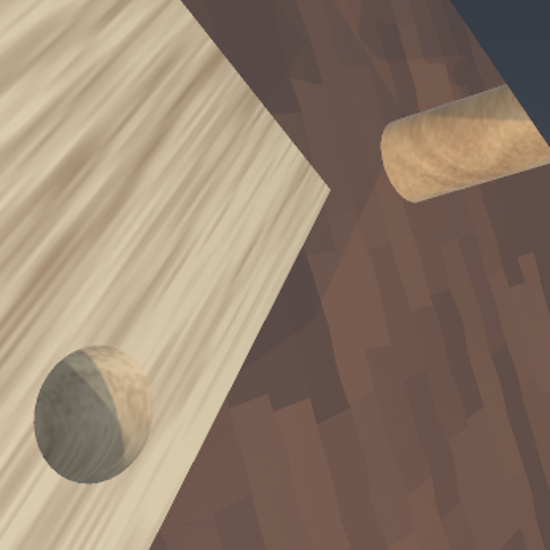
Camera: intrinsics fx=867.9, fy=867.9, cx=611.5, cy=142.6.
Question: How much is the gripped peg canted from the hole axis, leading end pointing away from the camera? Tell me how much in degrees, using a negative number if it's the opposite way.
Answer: -1
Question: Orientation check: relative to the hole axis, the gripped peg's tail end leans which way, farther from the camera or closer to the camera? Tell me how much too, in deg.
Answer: 1 degree farther
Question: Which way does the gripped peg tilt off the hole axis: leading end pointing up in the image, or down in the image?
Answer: down
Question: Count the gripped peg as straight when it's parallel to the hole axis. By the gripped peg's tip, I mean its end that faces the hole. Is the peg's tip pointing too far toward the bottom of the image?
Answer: Yes
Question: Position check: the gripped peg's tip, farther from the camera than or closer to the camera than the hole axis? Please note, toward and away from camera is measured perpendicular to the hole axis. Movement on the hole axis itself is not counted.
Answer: farther
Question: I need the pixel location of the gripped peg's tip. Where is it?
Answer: (406, 161)
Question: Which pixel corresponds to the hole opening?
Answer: (97, 412)
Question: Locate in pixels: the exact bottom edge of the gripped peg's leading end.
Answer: (416, 202)
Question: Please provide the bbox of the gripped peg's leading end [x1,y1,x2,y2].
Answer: [381, 121, 429, 202]
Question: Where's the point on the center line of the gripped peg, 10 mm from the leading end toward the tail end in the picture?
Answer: (474, 140)
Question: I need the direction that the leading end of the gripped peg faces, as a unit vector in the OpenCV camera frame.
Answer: [-0.92, 0.27, 0.29]
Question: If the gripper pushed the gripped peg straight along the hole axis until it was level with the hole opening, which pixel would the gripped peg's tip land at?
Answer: (293, 191)
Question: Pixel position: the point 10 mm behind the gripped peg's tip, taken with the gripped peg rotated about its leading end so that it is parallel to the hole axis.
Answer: (474, 143)
